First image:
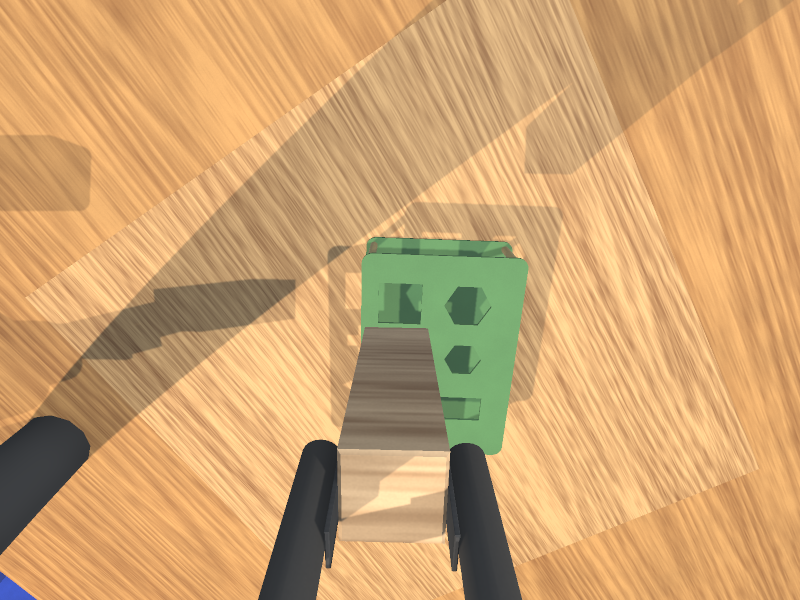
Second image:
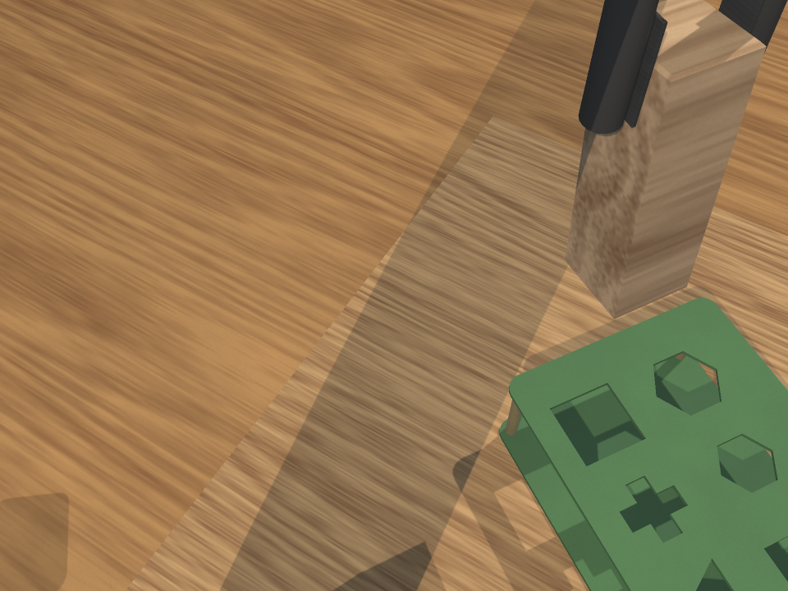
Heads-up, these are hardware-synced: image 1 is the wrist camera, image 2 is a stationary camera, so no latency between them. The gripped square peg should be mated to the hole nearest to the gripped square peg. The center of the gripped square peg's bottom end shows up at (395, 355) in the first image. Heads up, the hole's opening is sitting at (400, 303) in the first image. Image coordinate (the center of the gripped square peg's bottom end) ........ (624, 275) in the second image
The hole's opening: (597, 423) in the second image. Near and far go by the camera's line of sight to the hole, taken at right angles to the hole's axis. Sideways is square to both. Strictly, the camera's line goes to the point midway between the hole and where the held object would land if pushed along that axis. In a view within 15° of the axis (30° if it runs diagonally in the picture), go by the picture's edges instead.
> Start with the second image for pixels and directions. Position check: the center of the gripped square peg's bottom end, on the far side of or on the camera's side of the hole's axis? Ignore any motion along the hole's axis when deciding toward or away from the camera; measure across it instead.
Far side
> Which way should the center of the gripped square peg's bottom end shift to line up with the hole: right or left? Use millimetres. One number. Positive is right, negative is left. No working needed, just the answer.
10.0
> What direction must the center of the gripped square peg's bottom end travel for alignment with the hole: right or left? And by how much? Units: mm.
Right, 10.0 mm
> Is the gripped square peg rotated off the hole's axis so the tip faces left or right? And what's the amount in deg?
Right, 4 degrees
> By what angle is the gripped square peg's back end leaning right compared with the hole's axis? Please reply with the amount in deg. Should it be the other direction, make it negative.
-4
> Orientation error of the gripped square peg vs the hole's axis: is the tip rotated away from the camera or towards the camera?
Towards
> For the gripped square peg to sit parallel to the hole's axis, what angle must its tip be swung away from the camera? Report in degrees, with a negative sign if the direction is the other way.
3
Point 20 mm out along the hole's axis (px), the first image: (400, 316)
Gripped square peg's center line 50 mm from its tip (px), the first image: (394, 416)
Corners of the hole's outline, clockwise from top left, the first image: (378, 282), (422, 284), (420, 324), (378, 322)
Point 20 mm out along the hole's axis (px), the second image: (607, 400)
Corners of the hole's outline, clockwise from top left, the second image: (549, 408), (607, 382), (646, 438), (586, 466)
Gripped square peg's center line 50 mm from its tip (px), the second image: (652, 156)
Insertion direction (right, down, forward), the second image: [0.01, 0.57, 0.82]
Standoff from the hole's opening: 88.2 mm
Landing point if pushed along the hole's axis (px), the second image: (577, 402)
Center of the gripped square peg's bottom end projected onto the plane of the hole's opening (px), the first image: (397, 287)
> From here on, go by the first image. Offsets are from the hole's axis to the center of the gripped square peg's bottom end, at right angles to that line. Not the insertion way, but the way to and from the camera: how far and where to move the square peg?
11.2 mm farther from the camera
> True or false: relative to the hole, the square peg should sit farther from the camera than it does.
True
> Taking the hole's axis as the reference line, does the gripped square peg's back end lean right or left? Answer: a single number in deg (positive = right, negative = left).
0
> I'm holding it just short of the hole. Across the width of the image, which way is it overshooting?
To the left.
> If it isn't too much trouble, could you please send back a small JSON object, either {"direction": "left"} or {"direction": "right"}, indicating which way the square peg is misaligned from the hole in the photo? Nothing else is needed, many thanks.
{"direction": "left"}
